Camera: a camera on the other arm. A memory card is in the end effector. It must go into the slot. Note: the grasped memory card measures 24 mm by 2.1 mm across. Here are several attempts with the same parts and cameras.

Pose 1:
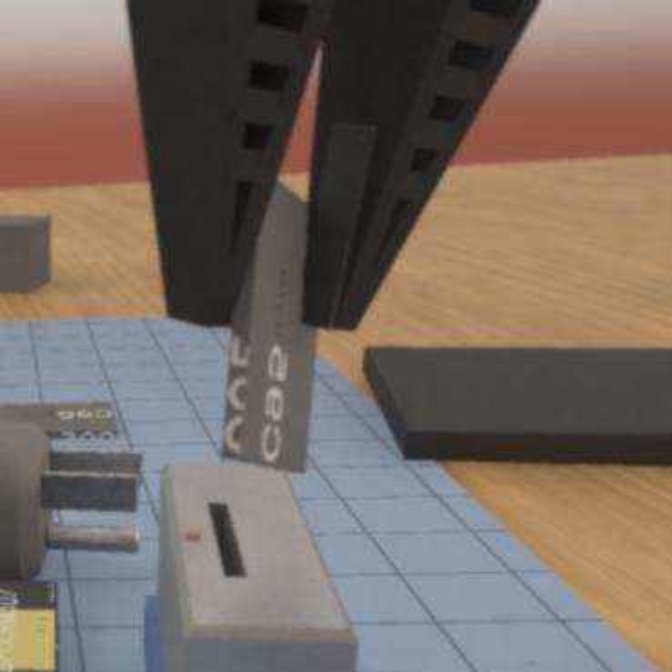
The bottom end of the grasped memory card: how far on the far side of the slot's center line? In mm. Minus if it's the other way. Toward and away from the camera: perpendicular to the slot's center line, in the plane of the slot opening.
-4.3
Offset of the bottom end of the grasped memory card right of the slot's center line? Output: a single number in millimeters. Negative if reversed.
+4.2
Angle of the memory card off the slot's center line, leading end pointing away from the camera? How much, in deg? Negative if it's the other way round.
-21.9
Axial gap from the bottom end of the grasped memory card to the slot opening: 11.0 mm

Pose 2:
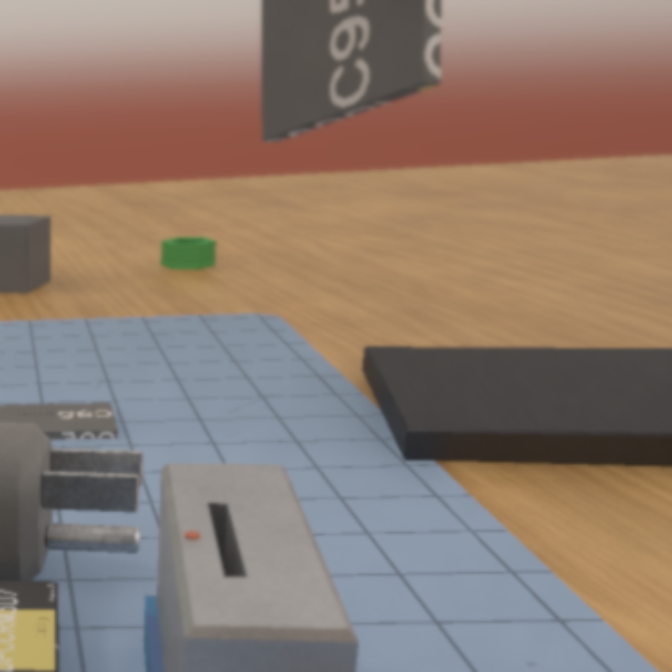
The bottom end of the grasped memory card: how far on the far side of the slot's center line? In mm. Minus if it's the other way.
-6.1
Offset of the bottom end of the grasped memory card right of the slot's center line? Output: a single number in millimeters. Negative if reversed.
+9.6
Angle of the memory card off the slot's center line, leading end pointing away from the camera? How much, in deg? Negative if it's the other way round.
-16.2
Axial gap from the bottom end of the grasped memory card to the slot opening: 50.2 mm
